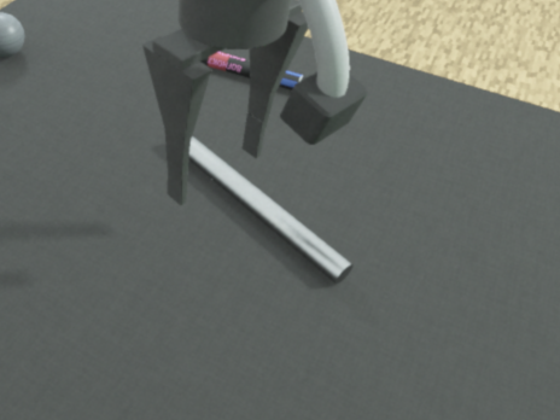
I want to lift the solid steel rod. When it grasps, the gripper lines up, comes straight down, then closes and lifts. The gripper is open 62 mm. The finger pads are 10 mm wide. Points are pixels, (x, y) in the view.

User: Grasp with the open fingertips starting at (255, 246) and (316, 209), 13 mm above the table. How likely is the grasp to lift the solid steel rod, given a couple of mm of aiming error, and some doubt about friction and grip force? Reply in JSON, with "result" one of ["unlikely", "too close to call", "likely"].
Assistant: {"result": "too close to call"}
